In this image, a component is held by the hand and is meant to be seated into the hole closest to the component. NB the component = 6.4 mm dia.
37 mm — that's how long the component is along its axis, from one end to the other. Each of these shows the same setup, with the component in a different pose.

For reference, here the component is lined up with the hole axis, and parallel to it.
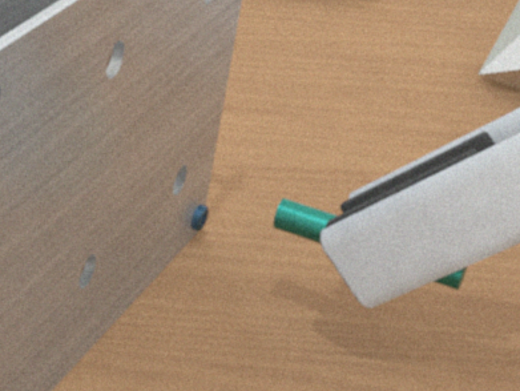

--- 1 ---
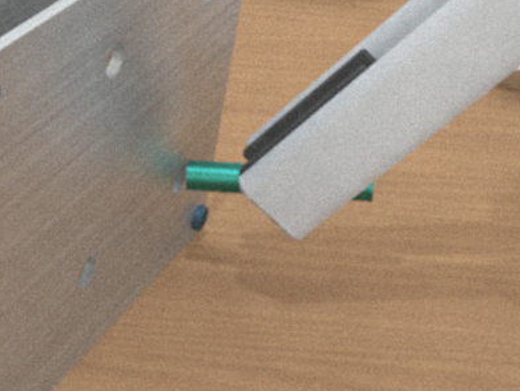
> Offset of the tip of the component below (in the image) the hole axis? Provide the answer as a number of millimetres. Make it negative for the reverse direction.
-2
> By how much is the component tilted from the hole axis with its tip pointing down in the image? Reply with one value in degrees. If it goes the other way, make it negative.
15
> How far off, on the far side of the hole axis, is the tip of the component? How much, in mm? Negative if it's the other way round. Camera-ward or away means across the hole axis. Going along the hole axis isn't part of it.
0
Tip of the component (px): [188, 175]
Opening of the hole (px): [180, 180]
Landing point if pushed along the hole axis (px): [182, 173]
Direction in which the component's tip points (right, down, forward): [-0.97, -0.06, 0.23]
